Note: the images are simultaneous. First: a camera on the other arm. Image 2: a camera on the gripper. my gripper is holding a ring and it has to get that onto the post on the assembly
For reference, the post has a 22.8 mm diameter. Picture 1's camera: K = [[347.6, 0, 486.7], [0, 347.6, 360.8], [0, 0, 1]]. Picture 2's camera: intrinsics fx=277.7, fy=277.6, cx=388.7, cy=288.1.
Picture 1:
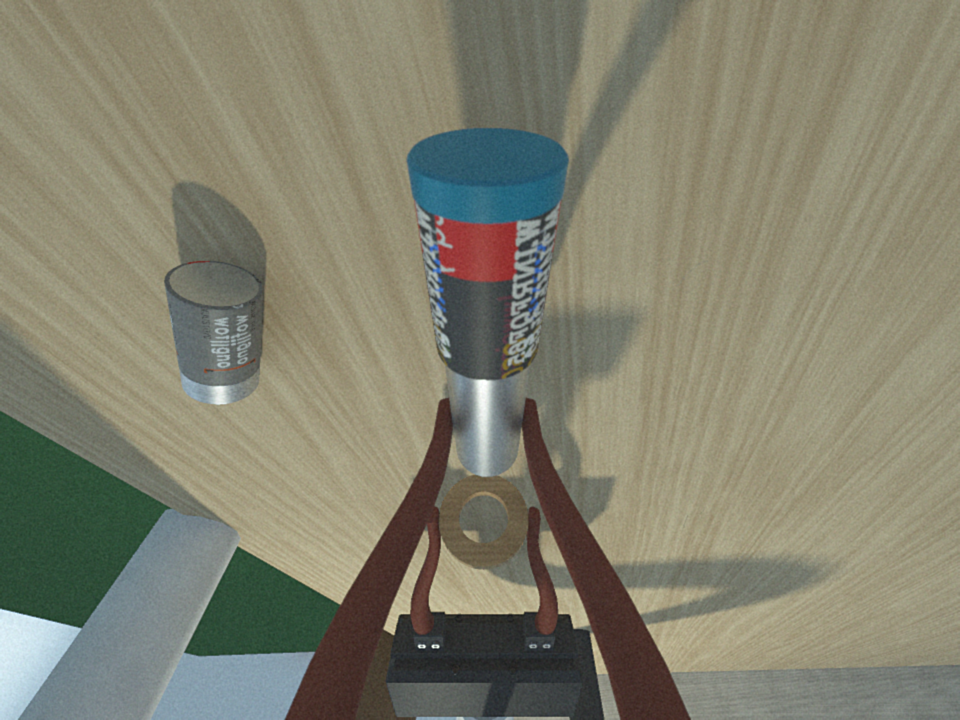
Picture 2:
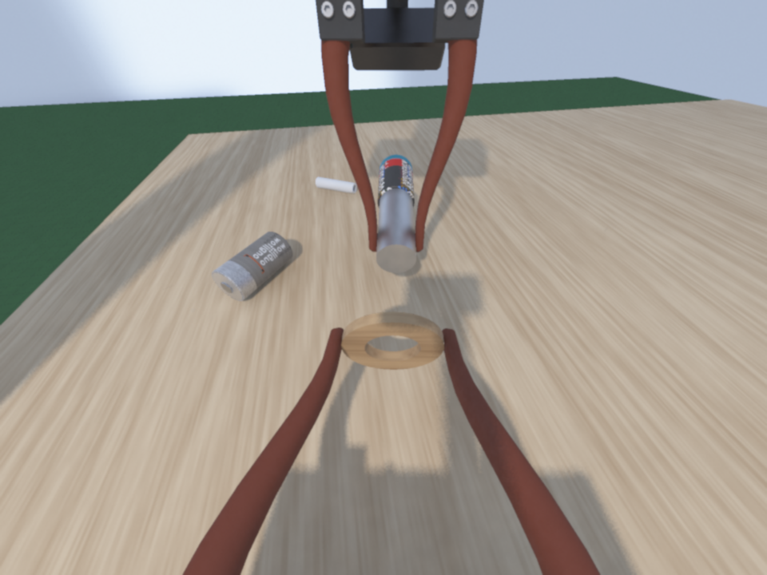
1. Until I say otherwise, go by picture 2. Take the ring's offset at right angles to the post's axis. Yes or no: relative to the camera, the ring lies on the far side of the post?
No
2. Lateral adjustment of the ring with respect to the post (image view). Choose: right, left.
Right
